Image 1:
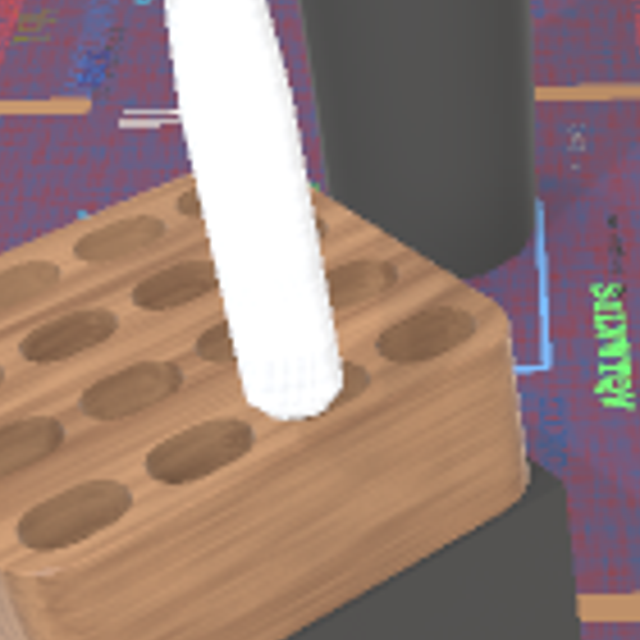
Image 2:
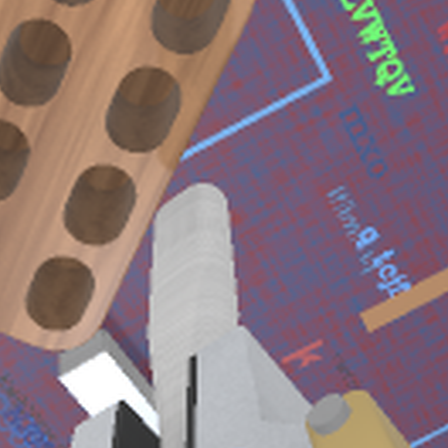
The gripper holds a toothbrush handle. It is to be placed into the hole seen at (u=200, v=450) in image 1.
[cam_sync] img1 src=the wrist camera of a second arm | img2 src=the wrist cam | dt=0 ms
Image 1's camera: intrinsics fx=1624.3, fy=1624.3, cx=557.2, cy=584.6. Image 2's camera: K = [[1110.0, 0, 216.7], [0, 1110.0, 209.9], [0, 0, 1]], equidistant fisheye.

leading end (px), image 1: (298, 407)
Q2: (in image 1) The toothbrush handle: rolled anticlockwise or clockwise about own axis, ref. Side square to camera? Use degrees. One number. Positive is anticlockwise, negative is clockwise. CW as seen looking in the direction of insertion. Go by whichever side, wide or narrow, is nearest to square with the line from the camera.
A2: -3
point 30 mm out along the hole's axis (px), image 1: (158, 308)
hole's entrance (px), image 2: (99, 205)
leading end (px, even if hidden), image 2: (191, 207)
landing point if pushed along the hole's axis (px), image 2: (191, 187)
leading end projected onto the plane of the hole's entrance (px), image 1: (311, 461)
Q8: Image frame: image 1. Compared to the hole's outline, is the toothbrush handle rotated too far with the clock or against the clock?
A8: with
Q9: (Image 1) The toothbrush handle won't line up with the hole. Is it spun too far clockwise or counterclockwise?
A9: It's spun 29° too far clockwise.
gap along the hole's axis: 12 mm
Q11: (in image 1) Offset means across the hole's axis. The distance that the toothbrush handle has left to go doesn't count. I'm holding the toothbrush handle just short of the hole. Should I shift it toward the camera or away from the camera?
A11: I should shift it away from the camera.
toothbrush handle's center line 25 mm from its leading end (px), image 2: (191, 254)
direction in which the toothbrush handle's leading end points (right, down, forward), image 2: [-0.03, -0.37, 0.93]
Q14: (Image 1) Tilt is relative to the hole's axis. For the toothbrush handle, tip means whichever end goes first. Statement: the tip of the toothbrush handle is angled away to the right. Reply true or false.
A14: false
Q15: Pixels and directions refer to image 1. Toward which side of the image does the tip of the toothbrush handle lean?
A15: Left
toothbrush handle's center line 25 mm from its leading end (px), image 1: (272, 280)
